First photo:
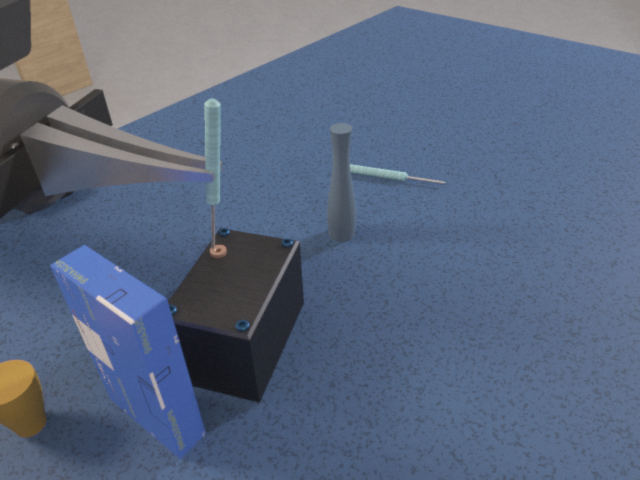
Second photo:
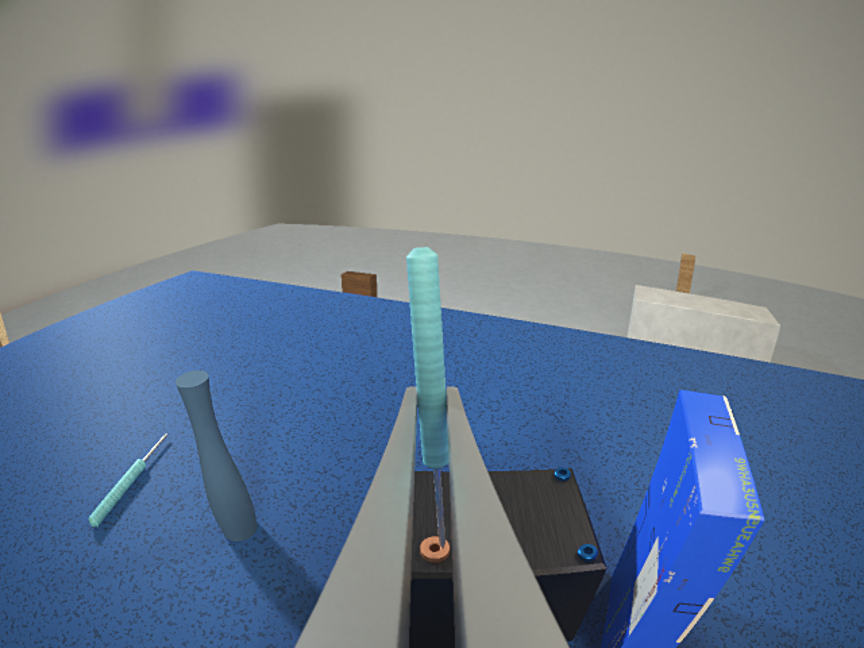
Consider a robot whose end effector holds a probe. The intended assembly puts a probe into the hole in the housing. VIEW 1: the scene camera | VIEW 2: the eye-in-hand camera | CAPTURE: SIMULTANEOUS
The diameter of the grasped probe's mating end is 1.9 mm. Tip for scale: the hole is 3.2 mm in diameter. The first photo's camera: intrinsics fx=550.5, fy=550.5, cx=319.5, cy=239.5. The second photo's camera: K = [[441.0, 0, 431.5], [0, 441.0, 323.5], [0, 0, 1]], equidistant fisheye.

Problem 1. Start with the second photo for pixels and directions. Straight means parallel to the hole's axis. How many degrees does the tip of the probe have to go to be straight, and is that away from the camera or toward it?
7°, away from the camera

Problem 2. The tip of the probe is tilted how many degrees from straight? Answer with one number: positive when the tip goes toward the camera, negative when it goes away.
+7°

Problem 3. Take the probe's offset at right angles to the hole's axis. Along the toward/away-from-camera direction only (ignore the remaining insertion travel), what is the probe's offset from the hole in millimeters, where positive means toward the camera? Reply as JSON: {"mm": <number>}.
{"mm": 1.7}

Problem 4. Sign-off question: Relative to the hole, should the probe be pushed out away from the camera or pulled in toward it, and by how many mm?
Out away from the camera, 1.7 mm

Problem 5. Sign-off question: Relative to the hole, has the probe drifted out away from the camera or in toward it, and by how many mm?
In toward the camera, 1.7 mm

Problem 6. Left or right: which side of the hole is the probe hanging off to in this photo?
right

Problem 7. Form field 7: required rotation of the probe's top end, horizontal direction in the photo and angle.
Right, 4°
